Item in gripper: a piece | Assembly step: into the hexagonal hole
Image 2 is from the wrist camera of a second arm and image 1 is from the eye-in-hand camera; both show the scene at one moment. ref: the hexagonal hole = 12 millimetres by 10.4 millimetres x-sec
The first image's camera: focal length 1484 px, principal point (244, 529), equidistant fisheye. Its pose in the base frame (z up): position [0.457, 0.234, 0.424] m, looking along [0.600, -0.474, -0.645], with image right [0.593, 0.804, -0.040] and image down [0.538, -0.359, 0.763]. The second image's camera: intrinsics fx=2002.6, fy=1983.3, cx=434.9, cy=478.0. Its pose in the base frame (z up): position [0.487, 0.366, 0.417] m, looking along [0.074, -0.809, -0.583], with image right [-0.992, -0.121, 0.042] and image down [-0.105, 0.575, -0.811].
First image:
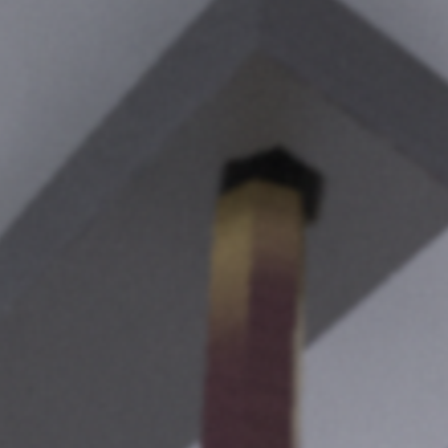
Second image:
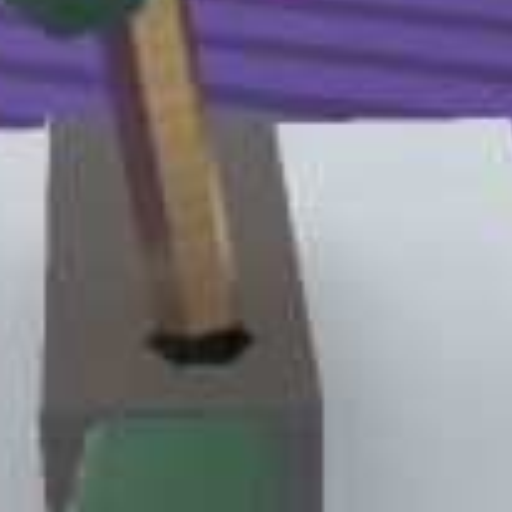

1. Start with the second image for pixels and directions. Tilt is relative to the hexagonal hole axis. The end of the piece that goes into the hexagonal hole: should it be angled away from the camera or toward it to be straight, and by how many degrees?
Away from the camera, 10°

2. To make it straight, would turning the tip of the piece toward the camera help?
No

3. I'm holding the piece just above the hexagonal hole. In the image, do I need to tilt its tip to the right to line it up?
No

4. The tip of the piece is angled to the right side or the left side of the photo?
It is angled to the right side.

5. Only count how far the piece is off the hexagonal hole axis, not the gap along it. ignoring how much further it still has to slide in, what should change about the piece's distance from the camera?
make it closer

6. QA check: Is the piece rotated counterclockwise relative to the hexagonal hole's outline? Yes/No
Yes

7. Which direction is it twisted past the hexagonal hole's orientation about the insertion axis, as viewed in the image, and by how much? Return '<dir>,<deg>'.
counterclockwise,18
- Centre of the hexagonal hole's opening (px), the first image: (271, 193)
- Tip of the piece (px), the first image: (261, 207)
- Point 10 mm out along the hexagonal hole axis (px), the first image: (268, 251)
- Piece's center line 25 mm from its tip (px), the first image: (253, 402)
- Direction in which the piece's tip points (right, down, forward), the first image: [0.04, -0.88, 0.47]
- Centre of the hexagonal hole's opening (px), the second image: (200, 338)
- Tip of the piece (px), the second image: (199, 323)
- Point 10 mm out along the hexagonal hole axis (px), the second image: (197, 262)
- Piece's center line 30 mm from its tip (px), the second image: (152, 70)
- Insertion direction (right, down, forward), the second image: [-0.04, 0.81, 0.58]
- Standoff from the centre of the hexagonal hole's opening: 1.1 mm
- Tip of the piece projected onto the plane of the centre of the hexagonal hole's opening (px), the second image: (200, 331)
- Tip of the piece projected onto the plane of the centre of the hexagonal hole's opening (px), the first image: (261, 201)

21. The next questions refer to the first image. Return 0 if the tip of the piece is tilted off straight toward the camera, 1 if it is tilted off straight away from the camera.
0

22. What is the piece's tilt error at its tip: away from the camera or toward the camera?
The tip is off by 12° toward the camera.
